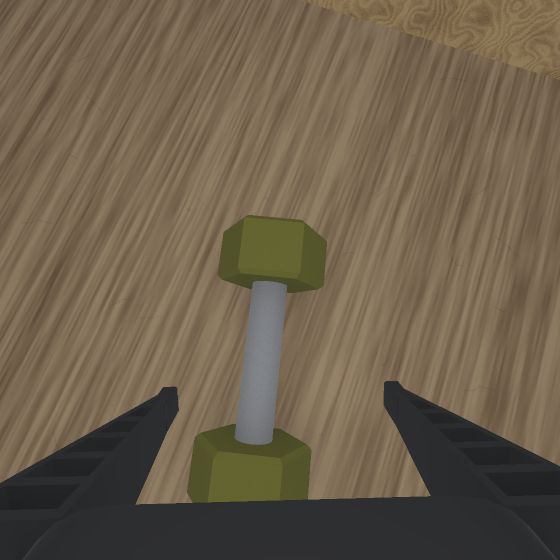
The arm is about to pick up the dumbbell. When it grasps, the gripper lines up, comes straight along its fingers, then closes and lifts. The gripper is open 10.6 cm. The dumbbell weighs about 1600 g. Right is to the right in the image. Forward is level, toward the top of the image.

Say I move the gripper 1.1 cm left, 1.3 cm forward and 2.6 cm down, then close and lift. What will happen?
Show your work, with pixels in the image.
Open fingertips: (174, 368) and (349, 363)
Their height above the table: 5.1 cm
Way in: clear.
Between the pads: nothing. They close 0.6 cm short of it.
Answer: The fingers miss it, and close on air.
